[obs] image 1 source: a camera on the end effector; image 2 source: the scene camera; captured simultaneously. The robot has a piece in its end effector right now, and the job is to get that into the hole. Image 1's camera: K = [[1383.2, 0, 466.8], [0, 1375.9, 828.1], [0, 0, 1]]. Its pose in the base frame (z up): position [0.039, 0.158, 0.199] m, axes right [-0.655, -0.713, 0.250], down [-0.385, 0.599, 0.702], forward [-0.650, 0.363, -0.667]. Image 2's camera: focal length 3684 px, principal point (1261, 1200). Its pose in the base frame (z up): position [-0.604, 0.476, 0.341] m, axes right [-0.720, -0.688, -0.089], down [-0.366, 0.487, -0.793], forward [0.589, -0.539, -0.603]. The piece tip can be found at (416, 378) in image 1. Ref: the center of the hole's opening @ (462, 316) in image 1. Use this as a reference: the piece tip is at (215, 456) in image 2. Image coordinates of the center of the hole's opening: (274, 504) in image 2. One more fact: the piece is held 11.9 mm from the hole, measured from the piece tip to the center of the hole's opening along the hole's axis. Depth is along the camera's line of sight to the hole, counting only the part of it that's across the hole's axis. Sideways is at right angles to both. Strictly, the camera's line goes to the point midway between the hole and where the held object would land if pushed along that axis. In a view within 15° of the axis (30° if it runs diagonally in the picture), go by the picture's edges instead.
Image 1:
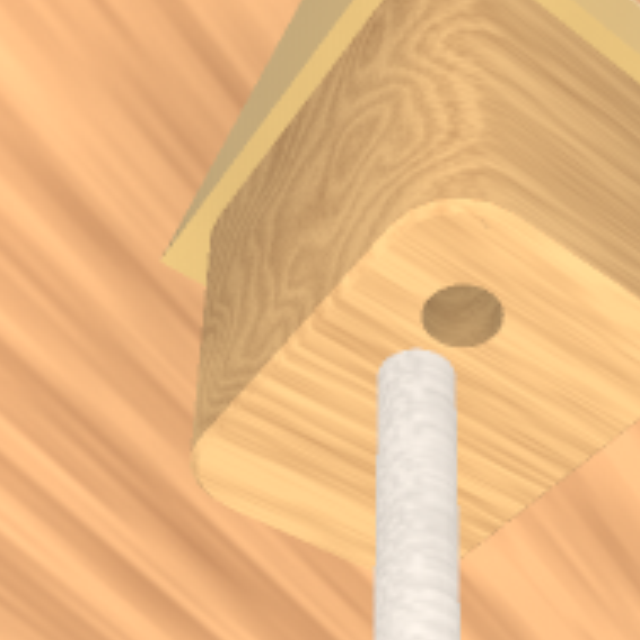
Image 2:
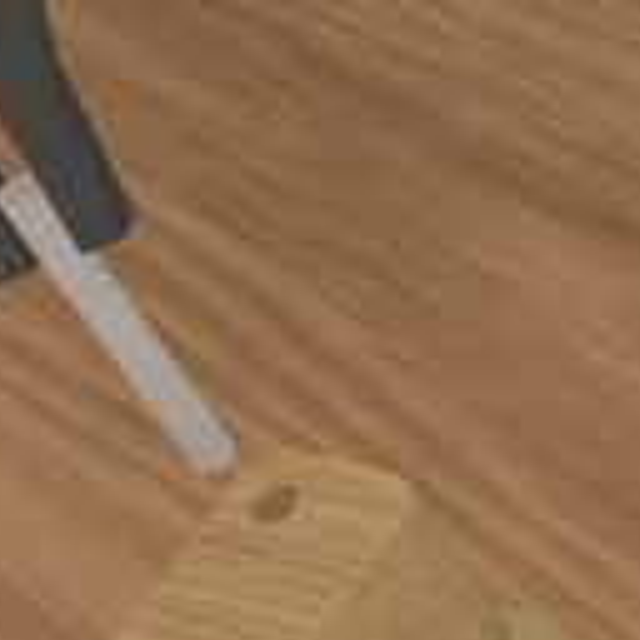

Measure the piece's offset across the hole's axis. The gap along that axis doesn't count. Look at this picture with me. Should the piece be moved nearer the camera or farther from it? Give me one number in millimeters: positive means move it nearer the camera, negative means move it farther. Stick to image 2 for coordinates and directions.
+5 mm
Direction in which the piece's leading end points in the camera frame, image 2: [0.28, 0.53, 0.80]
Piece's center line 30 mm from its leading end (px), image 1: (417, 612)
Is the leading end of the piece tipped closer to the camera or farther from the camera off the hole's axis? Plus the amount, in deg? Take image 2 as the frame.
0.0°
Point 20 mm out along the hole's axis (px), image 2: (217, 427)
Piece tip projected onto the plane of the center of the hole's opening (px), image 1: (416, 296)
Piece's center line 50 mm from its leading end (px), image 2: (62, 250)
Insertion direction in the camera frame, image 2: [0.28, 0.53, 0.80]
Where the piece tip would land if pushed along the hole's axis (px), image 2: (248, 502)
